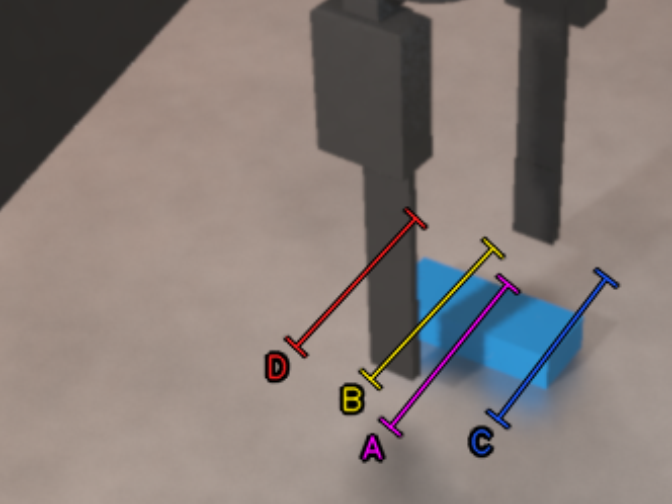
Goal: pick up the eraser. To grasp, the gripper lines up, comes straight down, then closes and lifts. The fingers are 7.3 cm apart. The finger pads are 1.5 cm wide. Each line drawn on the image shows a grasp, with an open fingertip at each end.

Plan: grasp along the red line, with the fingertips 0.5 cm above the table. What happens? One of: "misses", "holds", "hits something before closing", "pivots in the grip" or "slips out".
misses
